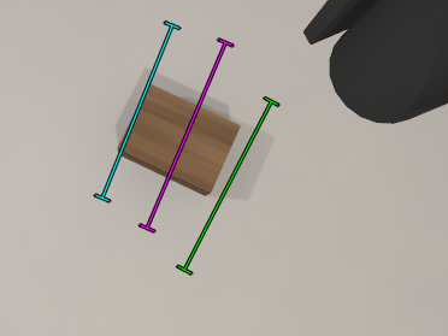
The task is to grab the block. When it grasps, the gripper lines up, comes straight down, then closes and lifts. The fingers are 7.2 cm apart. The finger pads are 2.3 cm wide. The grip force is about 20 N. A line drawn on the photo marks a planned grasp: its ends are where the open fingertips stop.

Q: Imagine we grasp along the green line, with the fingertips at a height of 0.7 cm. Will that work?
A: Yes.
